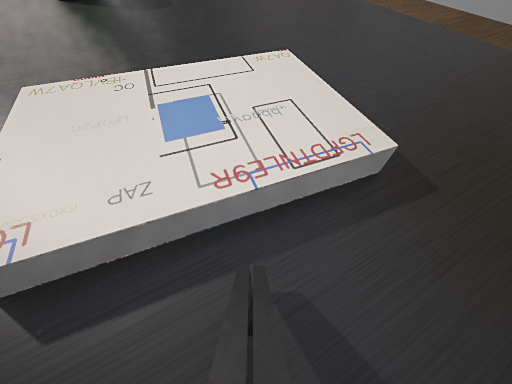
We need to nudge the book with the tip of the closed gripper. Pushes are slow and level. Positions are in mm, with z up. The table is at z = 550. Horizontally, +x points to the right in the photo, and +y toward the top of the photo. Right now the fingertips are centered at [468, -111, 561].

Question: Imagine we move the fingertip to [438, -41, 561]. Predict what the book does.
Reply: It slides along with almost no turn.

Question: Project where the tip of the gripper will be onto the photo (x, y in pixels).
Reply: [204, 155]
